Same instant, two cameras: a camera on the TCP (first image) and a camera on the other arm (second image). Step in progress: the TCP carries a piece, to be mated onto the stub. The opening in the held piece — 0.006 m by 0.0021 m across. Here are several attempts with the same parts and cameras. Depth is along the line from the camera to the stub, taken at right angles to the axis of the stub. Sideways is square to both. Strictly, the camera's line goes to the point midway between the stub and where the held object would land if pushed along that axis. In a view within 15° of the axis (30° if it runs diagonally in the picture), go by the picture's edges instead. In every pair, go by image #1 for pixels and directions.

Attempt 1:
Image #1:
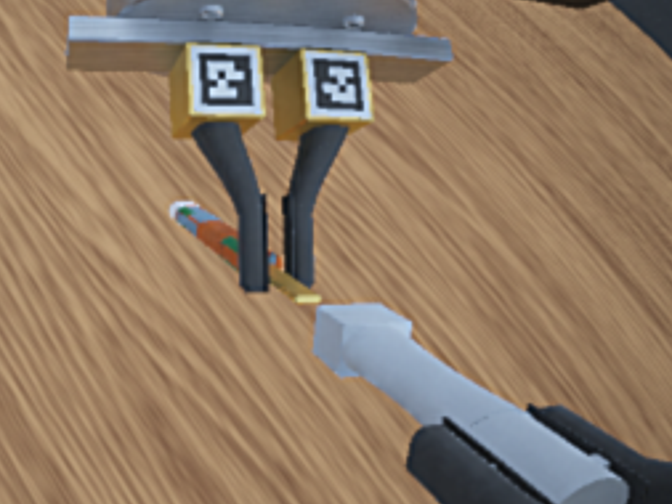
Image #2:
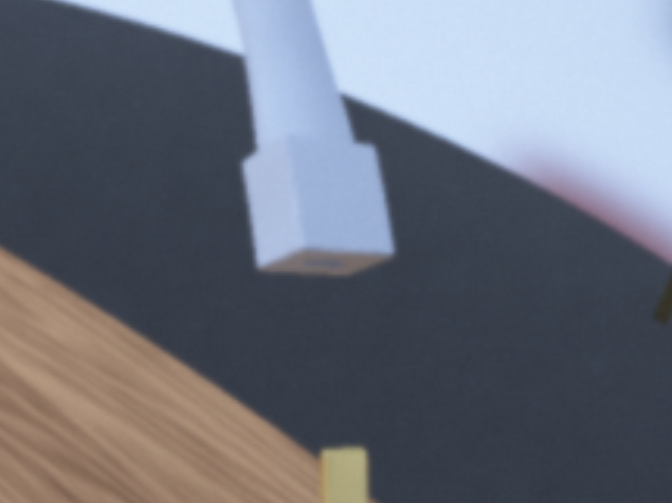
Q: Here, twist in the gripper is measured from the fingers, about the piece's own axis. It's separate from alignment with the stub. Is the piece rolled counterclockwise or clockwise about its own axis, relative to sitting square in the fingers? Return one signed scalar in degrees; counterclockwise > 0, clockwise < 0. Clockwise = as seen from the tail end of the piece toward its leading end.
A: 0

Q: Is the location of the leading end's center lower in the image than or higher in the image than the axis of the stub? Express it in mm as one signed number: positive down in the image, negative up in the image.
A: 0

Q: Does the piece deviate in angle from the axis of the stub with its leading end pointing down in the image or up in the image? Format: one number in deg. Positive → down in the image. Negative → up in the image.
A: 0
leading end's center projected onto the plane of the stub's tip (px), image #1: [308, 300]

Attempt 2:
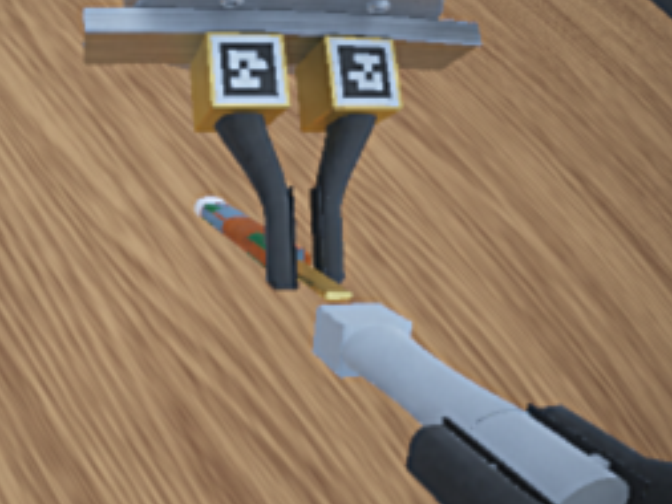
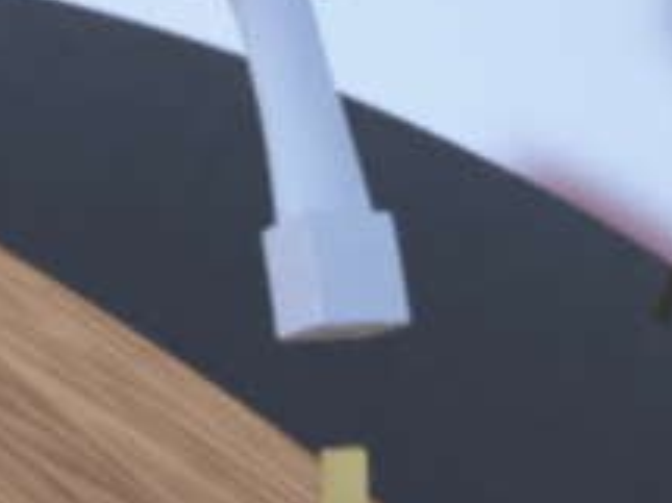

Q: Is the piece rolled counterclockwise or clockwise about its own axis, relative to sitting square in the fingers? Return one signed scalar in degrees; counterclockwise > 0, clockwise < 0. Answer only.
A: 0

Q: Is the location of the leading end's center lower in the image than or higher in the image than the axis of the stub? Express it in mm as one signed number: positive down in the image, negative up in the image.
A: 2

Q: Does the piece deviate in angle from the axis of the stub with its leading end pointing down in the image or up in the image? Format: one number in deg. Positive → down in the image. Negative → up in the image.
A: 0
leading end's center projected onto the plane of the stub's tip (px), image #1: [323, 309]

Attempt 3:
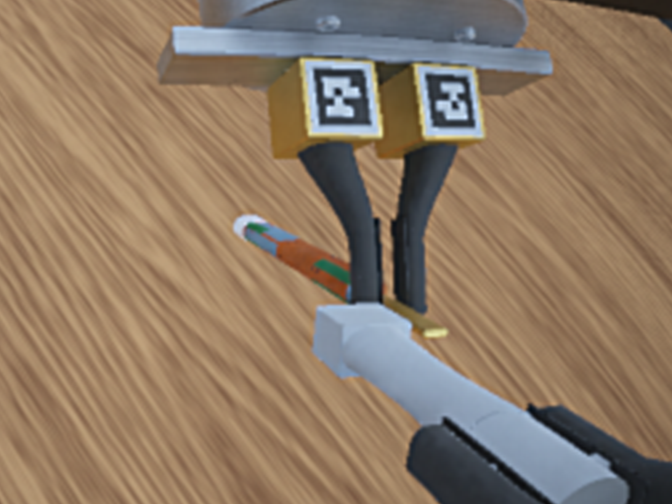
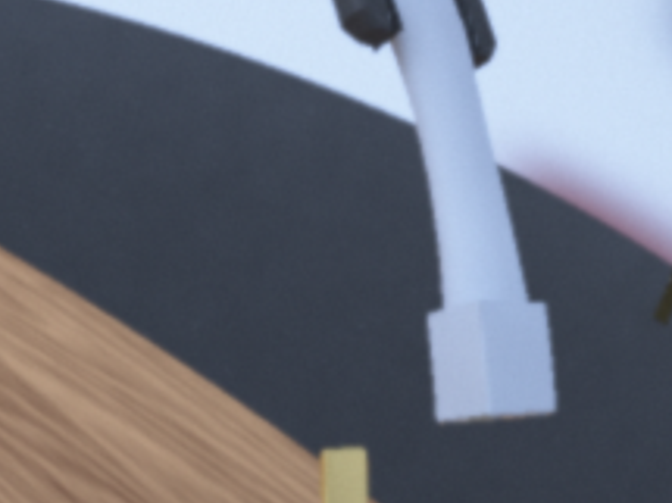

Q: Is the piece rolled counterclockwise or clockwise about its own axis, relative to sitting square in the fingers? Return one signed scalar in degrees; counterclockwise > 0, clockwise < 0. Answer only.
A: 0

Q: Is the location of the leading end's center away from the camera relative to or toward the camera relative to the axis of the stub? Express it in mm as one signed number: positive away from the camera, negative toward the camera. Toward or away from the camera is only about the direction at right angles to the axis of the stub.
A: -20

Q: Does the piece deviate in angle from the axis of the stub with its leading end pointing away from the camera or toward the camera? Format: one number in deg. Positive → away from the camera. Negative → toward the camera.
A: 0
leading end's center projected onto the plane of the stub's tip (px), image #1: [341, 324]

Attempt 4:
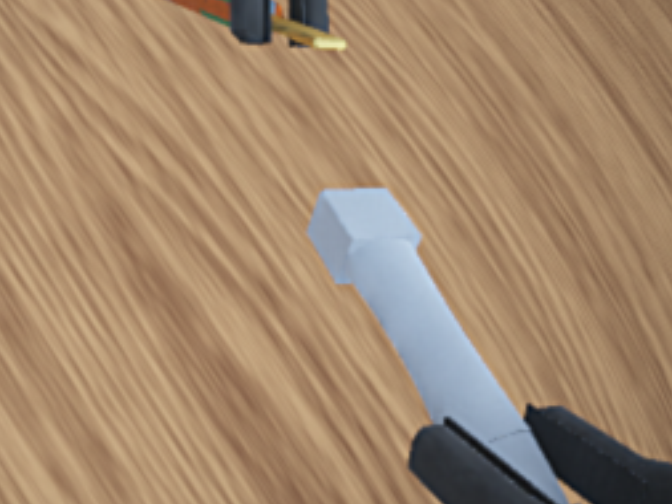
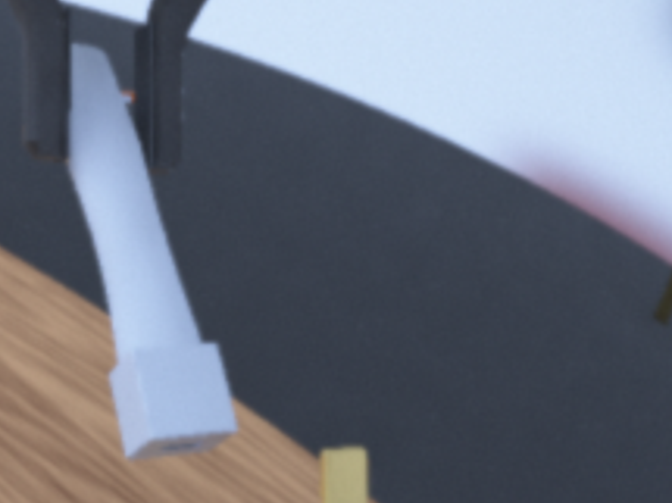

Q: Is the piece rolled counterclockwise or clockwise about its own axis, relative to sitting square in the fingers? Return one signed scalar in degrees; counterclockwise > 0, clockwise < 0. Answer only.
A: -2

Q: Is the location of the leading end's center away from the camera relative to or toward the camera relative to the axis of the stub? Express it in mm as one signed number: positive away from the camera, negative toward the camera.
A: 17

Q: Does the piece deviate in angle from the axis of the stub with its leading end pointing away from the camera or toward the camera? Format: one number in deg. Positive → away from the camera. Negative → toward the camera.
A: -10
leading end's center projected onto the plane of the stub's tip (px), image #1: [342, 206]
